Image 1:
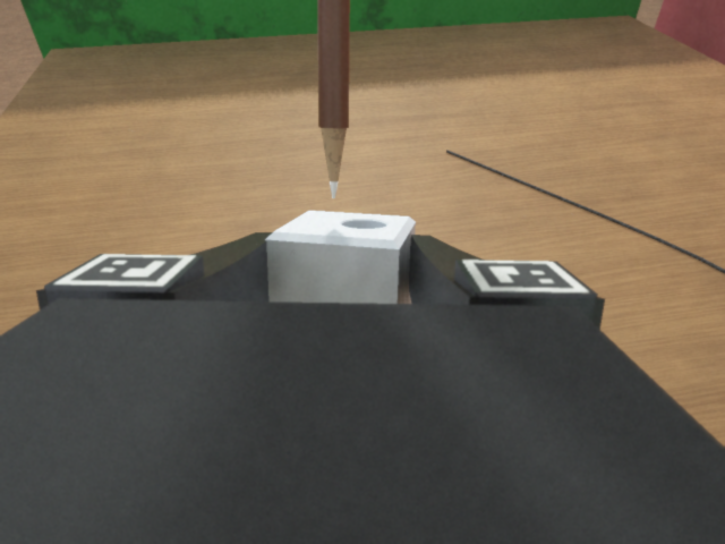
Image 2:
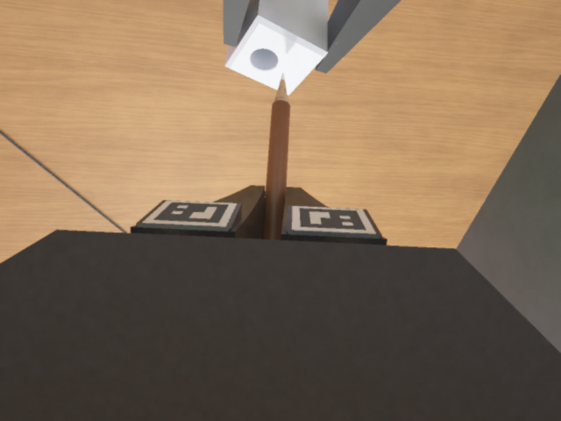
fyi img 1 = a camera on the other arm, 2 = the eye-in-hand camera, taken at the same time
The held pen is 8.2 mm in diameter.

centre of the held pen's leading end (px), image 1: (333, 198)
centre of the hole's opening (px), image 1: (364, 223)
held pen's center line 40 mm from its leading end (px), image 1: (333, 45)
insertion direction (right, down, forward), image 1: [-0.02, 0.95, 0.30]
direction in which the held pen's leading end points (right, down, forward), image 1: [-0.02, 0.95, 0.30]
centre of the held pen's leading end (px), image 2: (283, 73)
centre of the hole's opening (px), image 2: (264, 60)
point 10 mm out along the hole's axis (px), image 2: (262, 76)
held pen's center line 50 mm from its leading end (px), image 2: (277, 166)
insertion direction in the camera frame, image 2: [0.05, -0.90, 0.43]
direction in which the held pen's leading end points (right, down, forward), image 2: [0.05, -0.90, 0.43]
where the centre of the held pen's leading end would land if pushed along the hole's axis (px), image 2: (283, 60)
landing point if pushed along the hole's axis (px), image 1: (333, 225)
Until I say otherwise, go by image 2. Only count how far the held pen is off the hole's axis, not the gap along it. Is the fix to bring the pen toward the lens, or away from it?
Away from the lens, 1.0 mm.
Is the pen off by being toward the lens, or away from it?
Toward the lens, 1.0 mm.
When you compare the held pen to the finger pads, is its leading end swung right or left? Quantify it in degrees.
0°
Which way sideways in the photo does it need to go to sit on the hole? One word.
left
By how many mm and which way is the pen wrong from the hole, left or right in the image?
9.3 mm right
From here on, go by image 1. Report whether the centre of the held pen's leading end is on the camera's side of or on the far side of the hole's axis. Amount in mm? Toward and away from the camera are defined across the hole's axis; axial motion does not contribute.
camera's side, 3.1 mm
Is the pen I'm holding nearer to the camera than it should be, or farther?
It's nearer than it should be.
